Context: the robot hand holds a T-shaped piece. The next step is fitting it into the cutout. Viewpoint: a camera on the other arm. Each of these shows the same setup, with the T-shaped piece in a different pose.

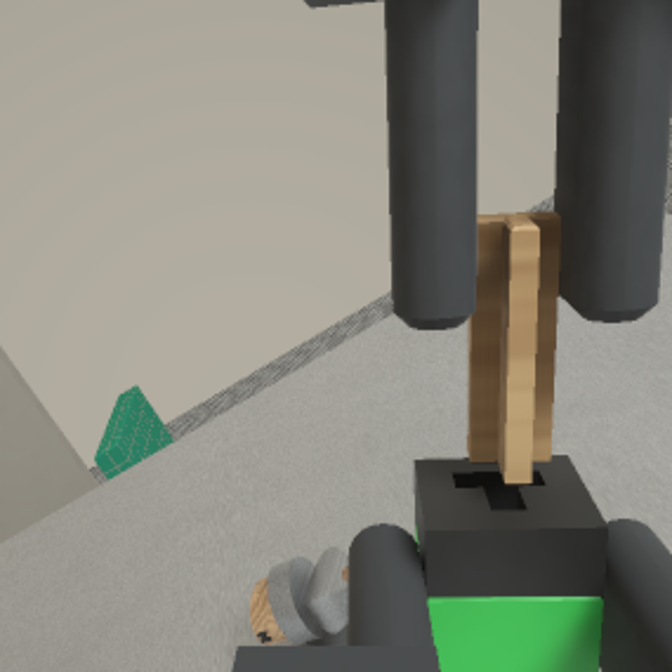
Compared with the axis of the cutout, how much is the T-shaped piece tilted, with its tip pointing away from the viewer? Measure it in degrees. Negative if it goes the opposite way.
0.0
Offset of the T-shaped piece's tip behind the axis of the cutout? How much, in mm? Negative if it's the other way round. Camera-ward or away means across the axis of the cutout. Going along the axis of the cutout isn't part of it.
1.3
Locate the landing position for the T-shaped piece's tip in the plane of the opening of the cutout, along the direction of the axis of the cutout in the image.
(511, 486)

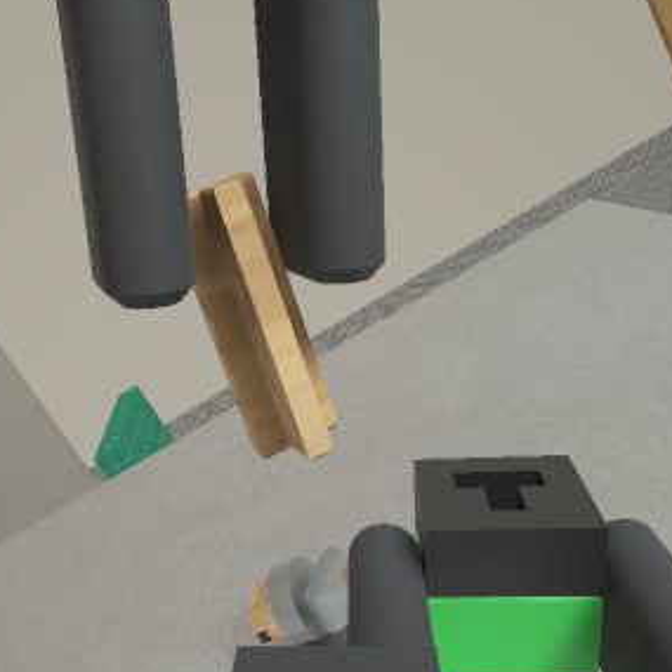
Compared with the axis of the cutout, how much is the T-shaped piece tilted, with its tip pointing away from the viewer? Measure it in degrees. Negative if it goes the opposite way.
0.0
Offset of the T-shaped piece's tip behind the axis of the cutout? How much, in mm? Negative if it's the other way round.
-11.3
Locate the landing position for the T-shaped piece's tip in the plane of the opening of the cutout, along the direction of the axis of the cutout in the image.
(312, 526)

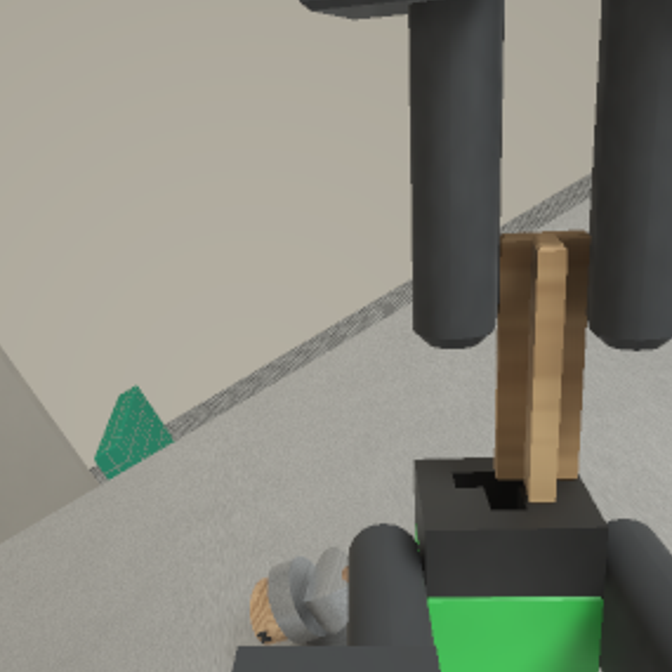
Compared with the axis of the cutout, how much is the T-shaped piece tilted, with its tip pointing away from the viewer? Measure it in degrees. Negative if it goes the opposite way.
0.0
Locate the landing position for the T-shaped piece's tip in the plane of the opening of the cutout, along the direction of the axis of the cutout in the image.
(537, 487)

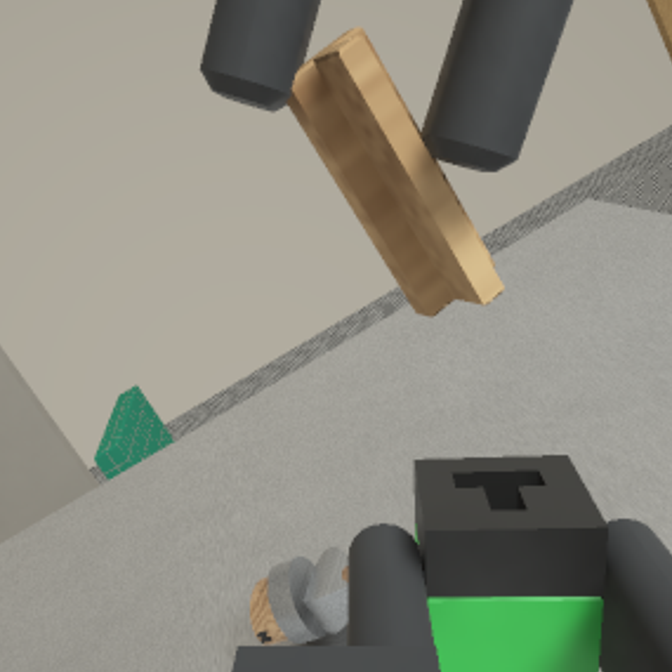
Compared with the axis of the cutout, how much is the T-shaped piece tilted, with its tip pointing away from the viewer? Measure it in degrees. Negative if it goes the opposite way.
12.5
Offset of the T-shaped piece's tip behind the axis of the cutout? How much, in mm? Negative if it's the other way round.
-2.9
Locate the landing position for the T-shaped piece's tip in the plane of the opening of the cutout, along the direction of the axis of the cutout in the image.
(469, 497)

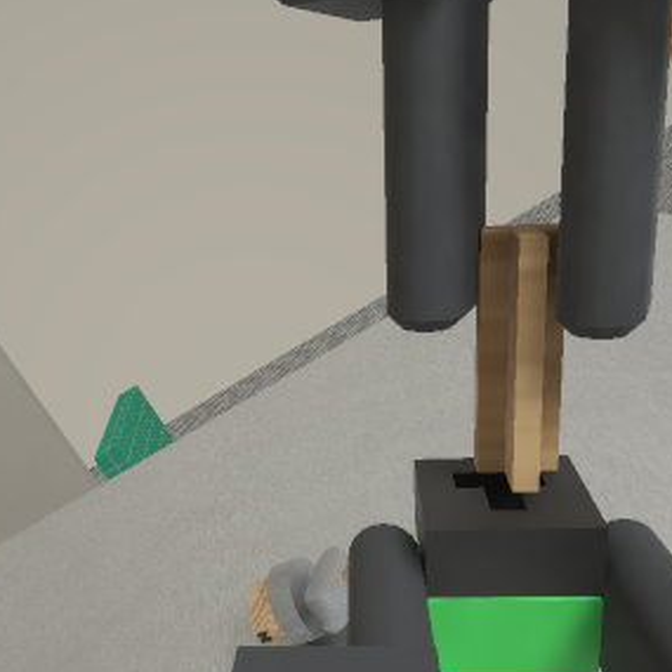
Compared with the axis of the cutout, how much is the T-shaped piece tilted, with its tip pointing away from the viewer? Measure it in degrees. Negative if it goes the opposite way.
-2.9
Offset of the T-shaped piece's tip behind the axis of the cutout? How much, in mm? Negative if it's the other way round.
1.5
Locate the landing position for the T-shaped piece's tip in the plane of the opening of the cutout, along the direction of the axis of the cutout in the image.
(518, 486)

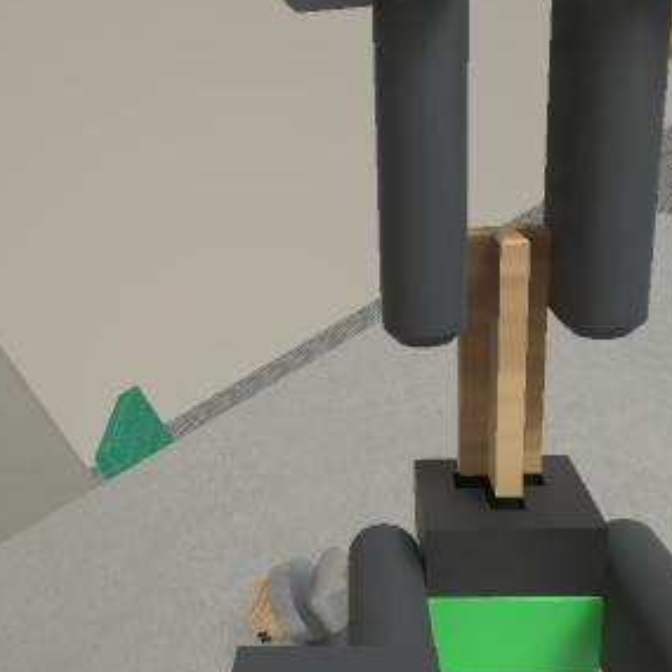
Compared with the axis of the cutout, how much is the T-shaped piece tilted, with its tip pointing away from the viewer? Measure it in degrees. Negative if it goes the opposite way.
0.0
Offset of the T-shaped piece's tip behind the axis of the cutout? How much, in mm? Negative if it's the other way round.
0.0
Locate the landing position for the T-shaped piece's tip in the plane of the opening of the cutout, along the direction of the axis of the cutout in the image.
(501, 490)

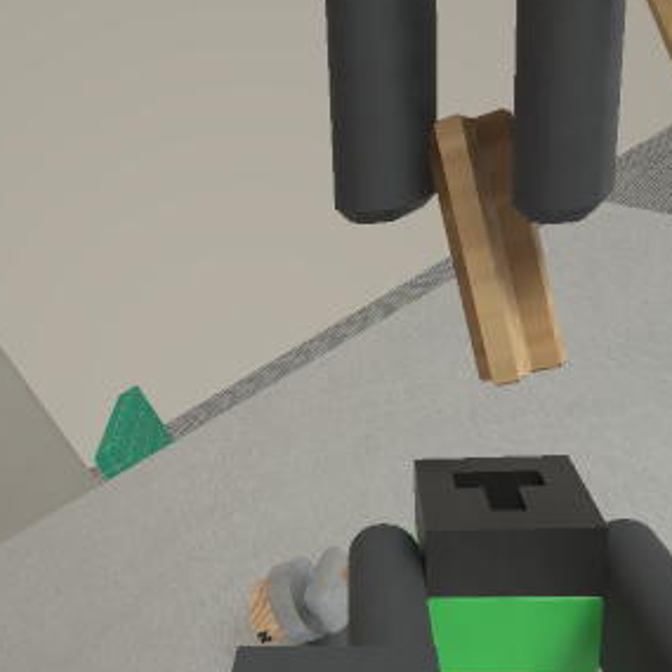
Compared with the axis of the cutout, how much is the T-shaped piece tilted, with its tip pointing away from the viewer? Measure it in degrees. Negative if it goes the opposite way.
-11.5
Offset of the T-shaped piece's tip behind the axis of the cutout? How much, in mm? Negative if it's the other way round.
1.0
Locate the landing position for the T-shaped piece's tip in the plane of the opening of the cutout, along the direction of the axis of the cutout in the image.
(513, 487)

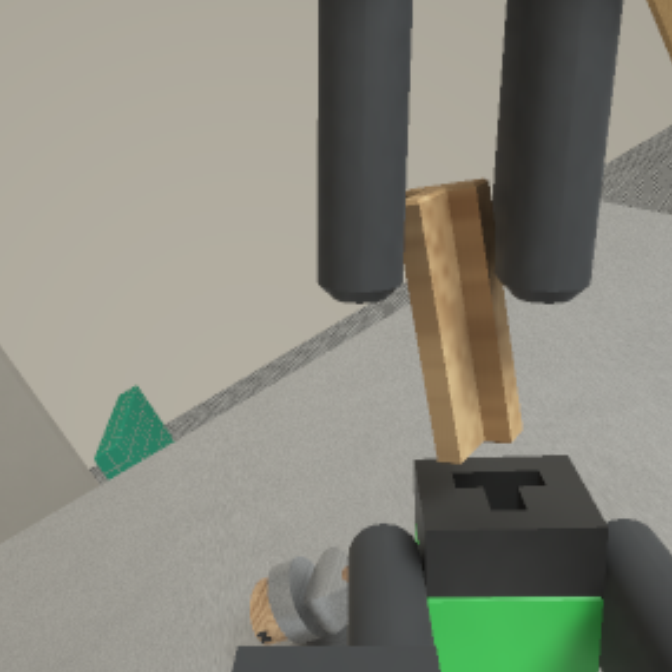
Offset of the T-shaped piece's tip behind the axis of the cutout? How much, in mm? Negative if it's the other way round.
-2.9
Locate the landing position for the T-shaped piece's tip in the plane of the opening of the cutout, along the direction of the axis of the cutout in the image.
(467, 497)
